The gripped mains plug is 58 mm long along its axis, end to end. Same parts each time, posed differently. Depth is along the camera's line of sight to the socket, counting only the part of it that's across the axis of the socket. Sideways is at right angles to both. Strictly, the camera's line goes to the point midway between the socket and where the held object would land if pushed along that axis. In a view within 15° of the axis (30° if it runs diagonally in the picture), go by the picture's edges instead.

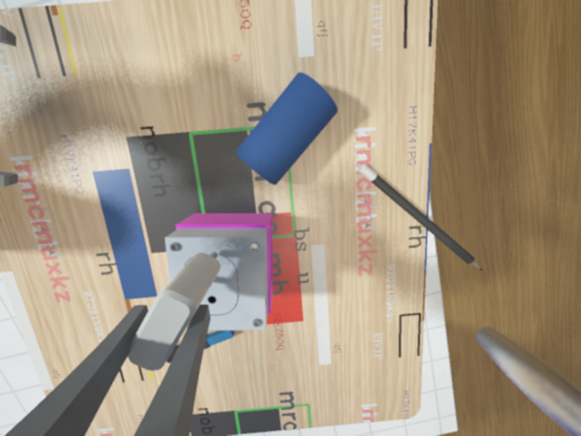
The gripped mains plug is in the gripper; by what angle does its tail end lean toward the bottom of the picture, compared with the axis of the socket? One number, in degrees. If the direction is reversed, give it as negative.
0.0

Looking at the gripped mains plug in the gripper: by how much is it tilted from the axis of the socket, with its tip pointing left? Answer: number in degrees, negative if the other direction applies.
0.0

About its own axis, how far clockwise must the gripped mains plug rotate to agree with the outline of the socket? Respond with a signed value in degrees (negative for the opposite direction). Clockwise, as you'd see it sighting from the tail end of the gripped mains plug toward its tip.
-31.2
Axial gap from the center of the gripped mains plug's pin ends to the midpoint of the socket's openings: 0.004 m

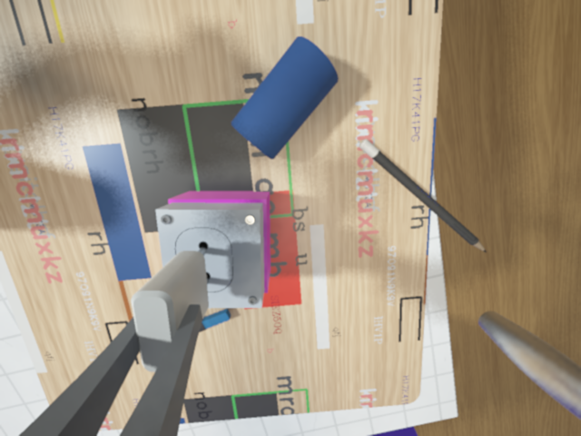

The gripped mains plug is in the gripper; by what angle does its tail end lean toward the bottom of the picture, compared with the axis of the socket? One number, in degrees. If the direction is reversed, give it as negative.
0.6

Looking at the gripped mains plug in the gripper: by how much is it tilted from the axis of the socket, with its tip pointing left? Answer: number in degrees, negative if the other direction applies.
-0.2

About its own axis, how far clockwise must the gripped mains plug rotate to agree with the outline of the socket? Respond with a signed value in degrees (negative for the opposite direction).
0.2
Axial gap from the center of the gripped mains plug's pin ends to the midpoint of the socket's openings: 0.001 m

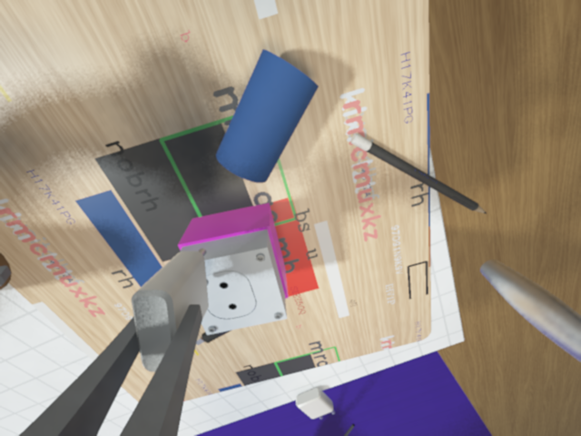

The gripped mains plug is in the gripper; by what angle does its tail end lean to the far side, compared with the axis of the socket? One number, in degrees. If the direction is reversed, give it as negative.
-11.9

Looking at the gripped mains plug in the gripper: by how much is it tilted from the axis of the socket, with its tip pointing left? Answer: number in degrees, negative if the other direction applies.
-7.5

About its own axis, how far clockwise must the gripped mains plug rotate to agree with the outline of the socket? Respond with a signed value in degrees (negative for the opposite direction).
-11.3
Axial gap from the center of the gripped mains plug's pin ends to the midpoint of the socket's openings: 0.003 m

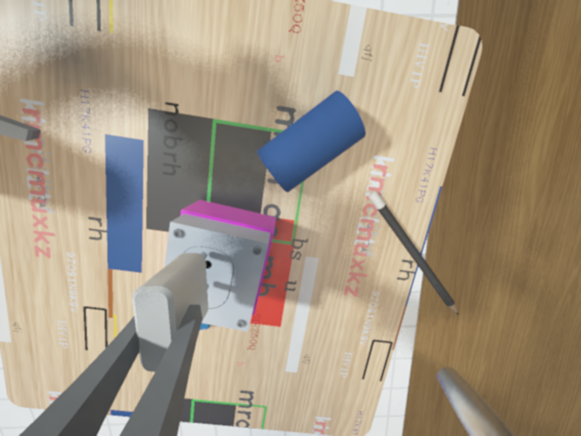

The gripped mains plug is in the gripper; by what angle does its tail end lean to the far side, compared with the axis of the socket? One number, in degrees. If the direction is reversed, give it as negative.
-2.6

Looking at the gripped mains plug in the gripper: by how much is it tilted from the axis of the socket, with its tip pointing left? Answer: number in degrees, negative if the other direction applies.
-1.9

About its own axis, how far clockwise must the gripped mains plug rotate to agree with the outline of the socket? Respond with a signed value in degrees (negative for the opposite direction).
13.4
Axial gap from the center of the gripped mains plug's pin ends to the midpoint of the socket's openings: 0.004 m
